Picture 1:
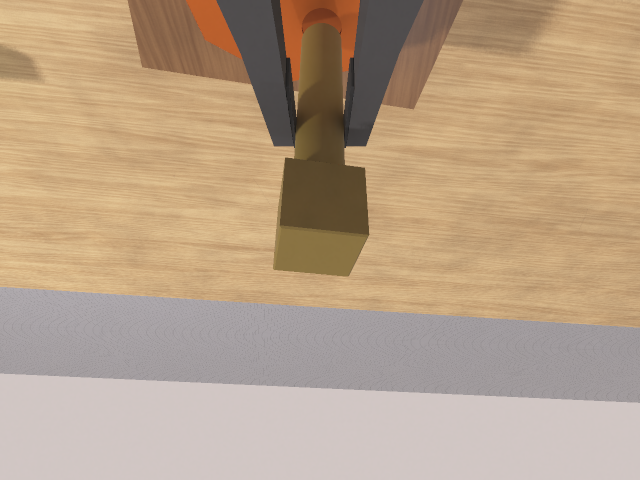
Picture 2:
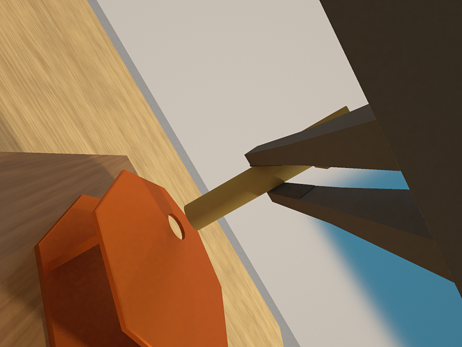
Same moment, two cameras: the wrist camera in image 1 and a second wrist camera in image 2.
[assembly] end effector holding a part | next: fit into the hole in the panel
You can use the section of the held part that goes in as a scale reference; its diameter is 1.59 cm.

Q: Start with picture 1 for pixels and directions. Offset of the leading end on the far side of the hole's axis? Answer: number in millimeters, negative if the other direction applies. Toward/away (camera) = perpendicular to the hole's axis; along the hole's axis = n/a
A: 0.0
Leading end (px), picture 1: (321, 42)
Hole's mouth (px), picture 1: (321, 28)
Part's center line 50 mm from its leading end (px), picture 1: (319, 130)
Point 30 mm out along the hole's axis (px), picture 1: (320, 74)
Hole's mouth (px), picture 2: (176, 226)
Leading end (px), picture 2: (191, 217)
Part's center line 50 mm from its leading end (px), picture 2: (269, 173)
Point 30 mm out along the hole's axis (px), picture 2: (222, 200)
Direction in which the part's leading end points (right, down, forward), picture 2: [-0.86, 0.50, 0.09]
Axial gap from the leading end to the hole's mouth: 10.0 mm
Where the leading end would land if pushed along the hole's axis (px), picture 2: (176, 226)
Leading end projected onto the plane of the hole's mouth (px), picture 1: (321, 28)
